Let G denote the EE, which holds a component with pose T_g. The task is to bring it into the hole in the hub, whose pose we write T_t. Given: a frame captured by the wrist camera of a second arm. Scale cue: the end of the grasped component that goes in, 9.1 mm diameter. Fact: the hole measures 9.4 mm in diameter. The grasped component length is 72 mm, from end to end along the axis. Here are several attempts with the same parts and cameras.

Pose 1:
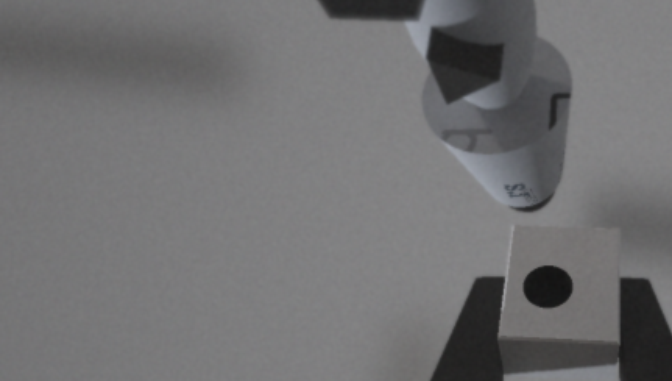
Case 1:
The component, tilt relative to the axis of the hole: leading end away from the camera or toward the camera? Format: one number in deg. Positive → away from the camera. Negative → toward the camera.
+10

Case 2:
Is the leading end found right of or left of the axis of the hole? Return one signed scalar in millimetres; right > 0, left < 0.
-2.2

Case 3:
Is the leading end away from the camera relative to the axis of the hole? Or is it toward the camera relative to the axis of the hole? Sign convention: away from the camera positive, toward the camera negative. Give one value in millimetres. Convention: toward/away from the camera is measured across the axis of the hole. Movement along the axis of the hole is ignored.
+4.4

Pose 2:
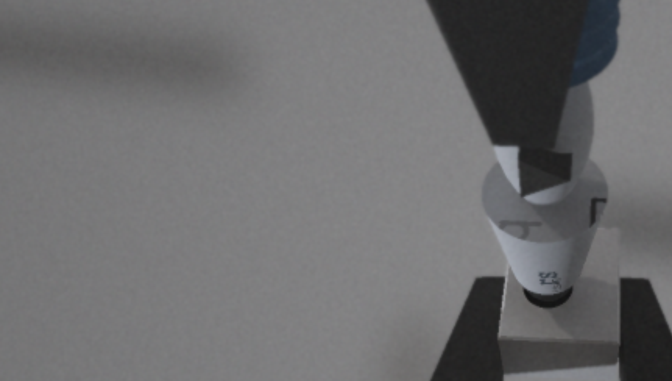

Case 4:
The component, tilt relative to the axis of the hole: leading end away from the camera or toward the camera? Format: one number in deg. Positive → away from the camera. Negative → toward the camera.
0

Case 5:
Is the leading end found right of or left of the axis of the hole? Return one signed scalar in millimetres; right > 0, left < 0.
+0.1

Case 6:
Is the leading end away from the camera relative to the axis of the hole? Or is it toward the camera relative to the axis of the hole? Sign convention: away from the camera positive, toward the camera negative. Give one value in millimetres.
0.0

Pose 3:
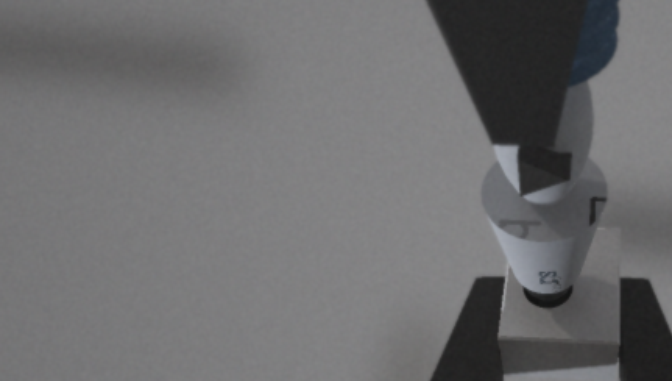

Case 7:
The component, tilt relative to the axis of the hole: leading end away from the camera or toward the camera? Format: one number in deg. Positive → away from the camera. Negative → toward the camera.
0

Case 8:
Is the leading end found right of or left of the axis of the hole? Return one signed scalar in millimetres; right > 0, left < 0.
0.0

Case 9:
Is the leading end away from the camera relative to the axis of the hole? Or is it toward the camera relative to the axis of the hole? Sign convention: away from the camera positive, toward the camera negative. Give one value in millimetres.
+0.1

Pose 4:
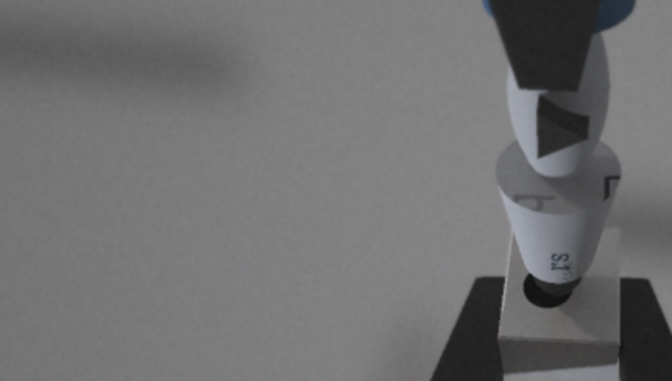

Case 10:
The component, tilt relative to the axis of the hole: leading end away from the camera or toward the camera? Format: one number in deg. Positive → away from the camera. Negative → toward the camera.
-6

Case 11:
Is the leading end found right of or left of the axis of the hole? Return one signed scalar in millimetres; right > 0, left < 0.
+1.9

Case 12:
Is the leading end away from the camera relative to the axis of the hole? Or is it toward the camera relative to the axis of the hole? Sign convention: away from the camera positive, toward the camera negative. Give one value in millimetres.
-0.2
